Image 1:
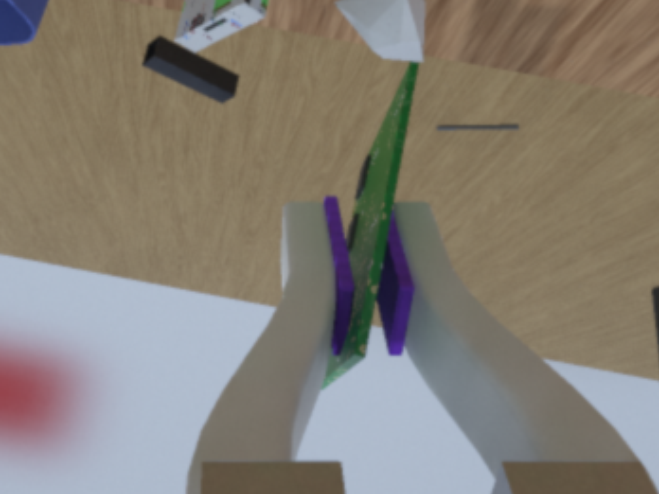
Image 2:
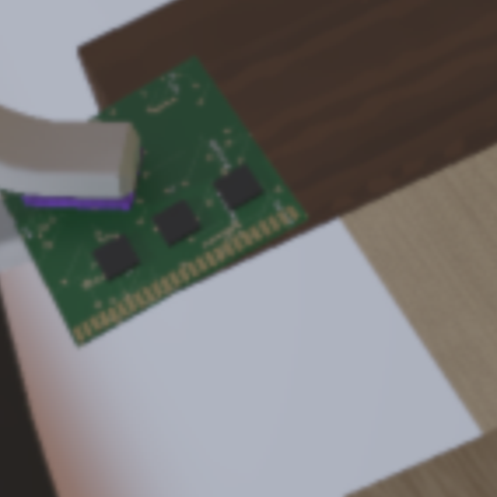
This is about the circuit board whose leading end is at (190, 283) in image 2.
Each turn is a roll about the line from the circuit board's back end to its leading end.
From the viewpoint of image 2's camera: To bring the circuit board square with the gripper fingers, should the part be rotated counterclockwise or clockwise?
clockwise
